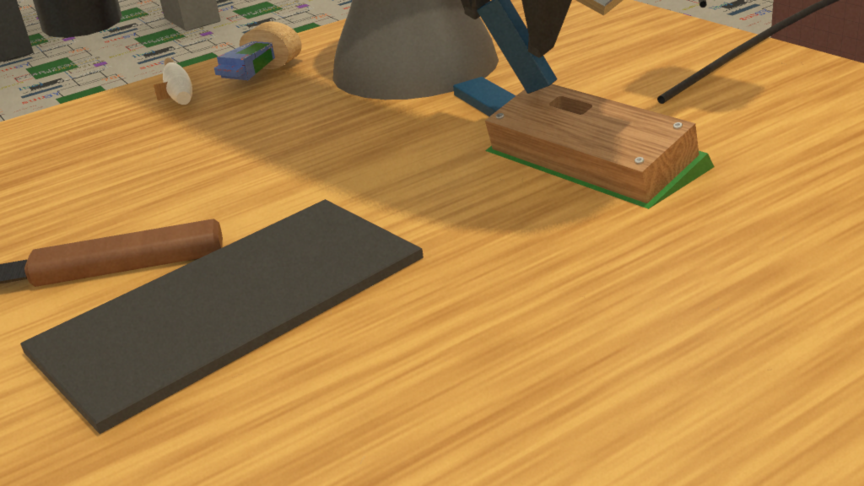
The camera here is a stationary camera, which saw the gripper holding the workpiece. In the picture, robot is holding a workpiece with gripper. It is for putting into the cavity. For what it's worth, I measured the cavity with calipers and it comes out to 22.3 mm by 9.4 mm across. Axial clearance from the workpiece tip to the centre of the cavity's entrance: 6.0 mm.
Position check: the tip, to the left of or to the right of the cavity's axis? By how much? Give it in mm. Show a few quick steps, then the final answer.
Tip at (542, 86), cavity at (570, 105)
Gap along the axis ≈ 6.0 mm
Pushed straight in, it lands at (544, 97)
Its miss has a component of 23.4 px to the left
Scale that way ≈ 2.05 px/mm
Offset = 23.4 / 2.05 = 11.4 mm
Answer: left, 11.4 mm

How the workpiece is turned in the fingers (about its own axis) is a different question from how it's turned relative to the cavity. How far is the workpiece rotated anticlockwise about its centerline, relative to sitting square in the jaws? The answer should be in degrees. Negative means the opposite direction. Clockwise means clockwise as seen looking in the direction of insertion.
-1

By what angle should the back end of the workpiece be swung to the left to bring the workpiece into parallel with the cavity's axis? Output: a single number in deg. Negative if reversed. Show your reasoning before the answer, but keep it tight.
Tip at (542, 86)
30 mm back along its center line: (511, 34)
If it were straight, that would be at (530, 33)
The difference has a component of 19.9 px to the left
At about 2.09 px/mm, that's 19.9 / 2.09 = 9.5 mm
Its back end leans asin(9.5 / 30) = 18° that way, so its tip points to the right
Answer: -18

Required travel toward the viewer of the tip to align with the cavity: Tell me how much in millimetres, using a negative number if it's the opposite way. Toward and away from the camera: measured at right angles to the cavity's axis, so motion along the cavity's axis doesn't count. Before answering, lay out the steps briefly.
Tip at (542, 86), cavity at (570, 105)
Gap along the axis ≈ 6.0 mm
Pushed straight in, it lands at (544, 97)
Its miss has a component of 13.6 px away from the viewer
Scale that way ≈ 1.07 px/mm
Offset = 13.6 / 1.07 = 12.7 mm
Answer: 12.7

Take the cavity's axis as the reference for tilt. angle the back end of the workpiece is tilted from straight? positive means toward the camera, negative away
-22°
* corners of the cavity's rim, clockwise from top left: (547, 105), (559, 95), (594, 105), (582, 115)
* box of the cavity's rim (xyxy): [547, 95, 594, 115]
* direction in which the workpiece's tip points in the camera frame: [0.54, 0.82, 0.21]
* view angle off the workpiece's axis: 82°
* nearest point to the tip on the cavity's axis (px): (568, 94)
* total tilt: 28°
